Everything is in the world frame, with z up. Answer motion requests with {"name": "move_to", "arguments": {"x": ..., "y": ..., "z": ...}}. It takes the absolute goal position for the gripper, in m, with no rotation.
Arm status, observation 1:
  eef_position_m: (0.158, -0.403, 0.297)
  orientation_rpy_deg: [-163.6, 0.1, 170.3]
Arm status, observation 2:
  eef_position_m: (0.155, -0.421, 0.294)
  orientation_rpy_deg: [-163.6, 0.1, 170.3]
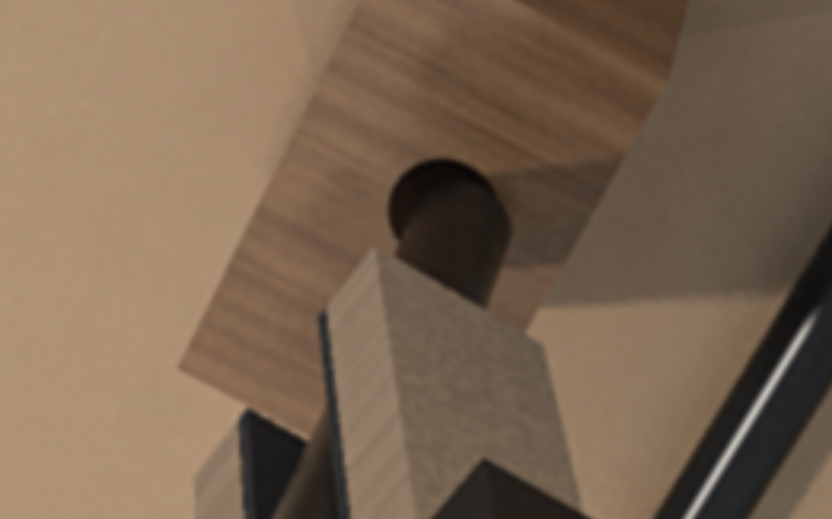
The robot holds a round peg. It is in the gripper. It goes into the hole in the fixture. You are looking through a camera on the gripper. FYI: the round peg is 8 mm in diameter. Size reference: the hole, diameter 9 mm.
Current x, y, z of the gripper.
(0.155, -0.421, 0.294)
